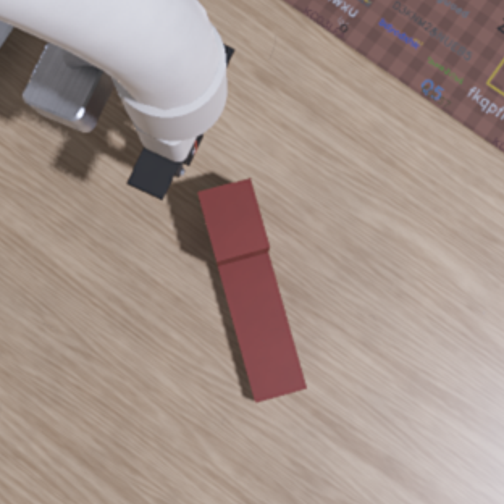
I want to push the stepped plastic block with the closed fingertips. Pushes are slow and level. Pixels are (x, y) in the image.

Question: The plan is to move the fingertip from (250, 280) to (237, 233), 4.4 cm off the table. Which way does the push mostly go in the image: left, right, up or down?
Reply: up

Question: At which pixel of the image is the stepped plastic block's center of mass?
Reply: (245, 266)

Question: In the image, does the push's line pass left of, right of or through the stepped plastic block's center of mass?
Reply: Through it

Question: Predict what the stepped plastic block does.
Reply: It slides along with almost no turn.
